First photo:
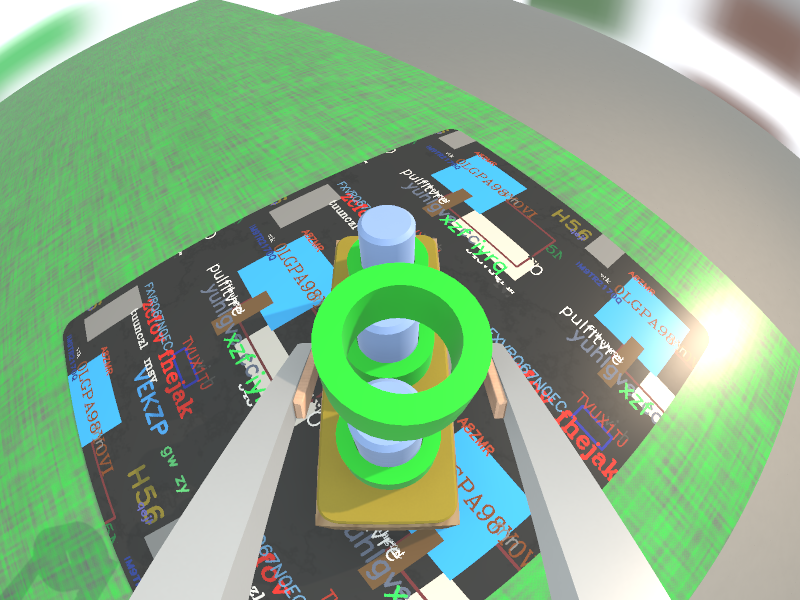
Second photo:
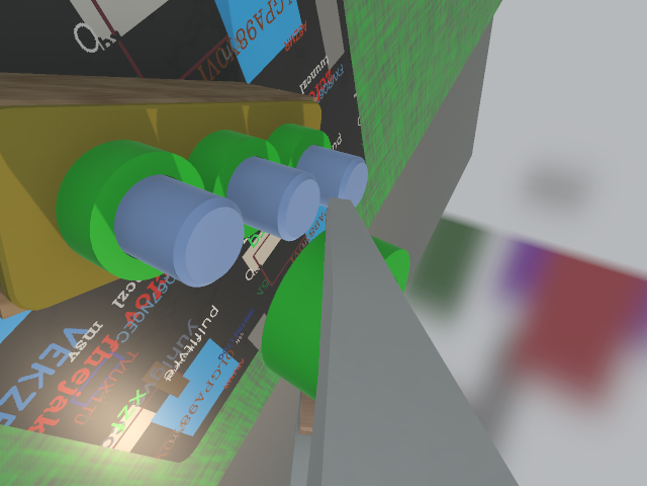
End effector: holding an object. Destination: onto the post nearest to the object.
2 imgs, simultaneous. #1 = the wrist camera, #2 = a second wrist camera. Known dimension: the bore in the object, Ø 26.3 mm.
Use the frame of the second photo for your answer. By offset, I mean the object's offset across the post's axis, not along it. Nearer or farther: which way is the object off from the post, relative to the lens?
Farther
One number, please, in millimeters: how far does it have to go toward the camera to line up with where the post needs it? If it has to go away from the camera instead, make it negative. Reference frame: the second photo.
+5 mm
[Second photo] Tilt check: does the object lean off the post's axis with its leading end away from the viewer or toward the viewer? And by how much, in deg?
0°
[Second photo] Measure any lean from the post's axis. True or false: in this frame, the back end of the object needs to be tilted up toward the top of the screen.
True
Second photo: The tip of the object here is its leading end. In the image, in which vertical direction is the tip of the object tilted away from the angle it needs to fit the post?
Up
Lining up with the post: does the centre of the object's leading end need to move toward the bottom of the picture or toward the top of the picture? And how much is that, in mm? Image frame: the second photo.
2 mm up
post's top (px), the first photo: (386, 412)
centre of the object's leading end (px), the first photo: (399, 363)
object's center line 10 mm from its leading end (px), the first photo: (401, 346)
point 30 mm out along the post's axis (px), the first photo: (382, 374)
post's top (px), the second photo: (217, 245)
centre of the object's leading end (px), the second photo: (315, 297)
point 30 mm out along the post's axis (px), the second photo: (310, 286)
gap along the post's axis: 30 mm
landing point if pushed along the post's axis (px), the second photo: (223, 256)
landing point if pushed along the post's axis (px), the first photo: (399, 404)
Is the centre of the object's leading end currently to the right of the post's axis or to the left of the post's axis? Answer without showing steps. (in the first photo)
right
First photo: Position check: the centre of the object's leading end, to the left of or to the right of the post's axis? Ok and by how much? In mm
4 mm right
